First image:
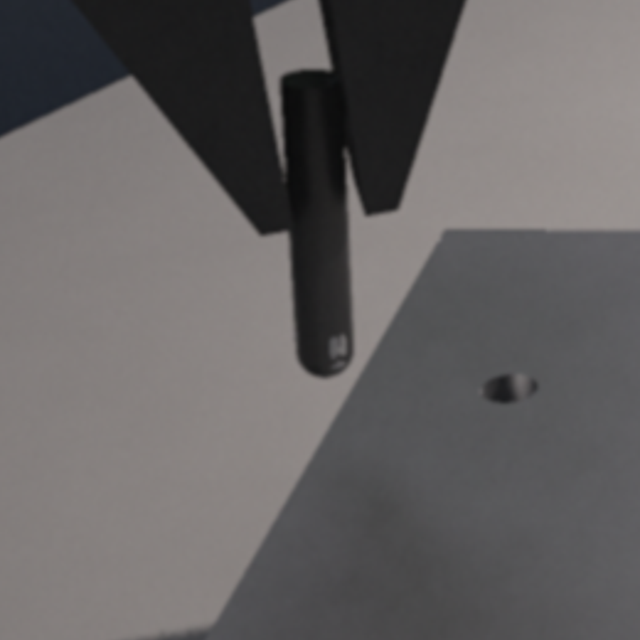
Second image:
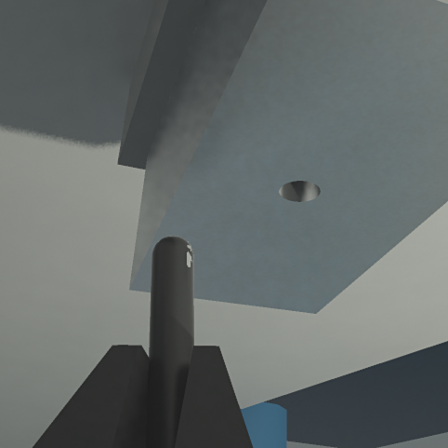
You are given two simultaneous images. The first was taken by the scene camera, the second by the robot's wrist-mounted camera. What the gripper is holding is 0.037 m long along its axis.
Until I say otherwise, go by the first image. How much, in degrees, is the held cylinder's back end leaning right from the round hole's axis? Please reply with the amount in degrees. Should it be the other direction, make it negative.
+5
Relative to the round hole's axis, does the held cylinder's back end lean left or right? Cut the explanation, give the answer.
Right
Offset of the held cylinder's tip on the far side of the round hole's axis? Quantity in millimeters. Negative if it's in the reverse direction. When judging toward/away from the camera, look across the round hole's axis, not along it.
-4.0
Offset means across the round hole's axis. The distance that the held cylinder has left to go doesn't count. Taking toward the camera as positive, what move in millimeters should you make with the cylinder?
-4.0 mm
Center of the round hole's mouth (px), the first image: x=509, y=388
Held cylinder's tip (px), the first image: x=326, y=374
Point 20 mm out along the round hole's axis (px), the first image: x=494, y=244
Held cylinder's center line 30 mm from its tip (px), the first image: x=314, y=139
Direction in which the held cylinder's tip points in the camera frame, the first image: [-0.04, 0.92, 0.39]
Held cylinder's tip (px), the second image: x=173, y=238
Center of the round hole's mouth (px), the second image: x=299, y=191
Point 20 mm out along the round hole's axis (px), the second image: x=300, y=299
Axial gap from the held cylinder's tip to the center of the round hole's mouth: 7.6 mm
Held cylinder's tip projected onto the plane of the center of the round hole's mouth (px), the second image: x=177, y=200
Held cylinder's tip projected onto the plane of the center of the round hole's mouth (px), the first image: x=334, y=429
